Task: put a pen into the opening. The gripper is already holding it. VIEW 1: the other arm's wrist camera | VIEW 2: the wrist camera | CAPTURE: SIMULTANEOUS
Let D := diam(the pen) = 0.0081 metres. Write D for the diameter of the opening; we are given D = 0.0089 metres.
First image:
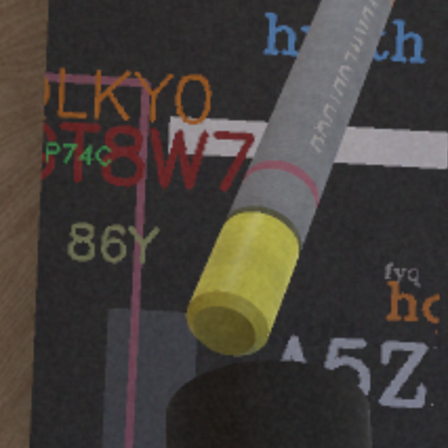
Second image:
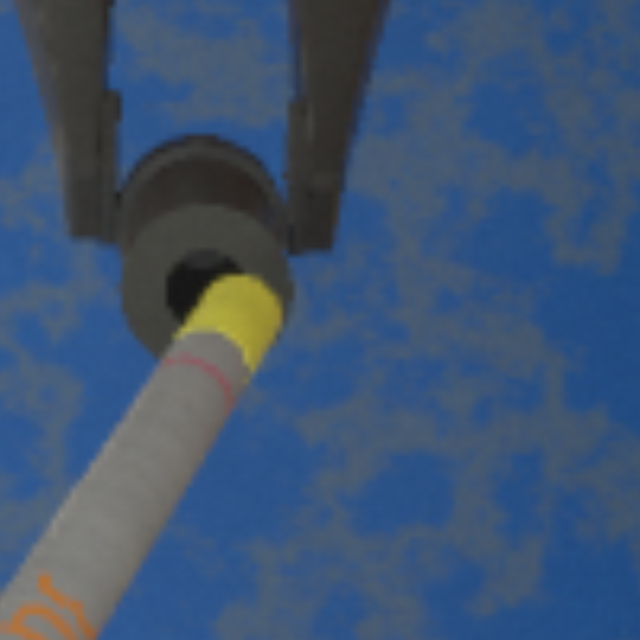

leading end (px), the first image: (224, 330)
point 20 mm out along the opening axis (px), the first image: (262, 234)
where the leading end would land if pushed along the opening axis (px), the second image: (242, 289)
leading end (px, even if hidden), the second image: (245, 307)

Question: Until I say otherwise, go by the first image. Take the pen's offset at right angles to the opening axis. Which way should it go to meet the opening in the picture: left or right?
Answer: Right

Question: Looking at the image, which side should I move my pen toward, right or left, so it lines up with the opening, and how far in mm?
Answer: Right, 3.8 mm
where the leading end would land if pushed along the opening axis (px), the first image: (225, 413)
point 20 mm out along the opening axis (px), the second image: (209, 334)
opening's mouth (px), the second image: (206, 290)

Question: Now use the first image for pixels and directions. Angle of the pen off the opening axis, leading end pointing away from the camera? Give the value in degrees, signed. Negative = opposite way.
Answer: -14

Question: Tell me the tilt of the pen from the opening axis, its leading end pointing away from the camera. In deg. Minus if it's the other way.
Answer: -14

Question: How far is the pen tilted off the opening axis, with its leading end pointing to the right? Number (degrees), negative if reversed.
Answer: -16

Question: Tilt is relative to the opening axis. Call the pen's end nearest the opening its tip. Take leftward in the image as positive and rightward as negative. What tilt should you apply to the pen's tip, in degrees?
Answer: -16°
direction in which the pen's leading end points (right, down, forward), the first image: [-0.24, 0.55, -0.80]
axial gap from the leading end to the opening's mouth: 8.8 mm
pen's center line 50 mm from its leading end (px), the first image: (342, 38)
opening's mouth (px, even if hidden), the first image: (267, 414)
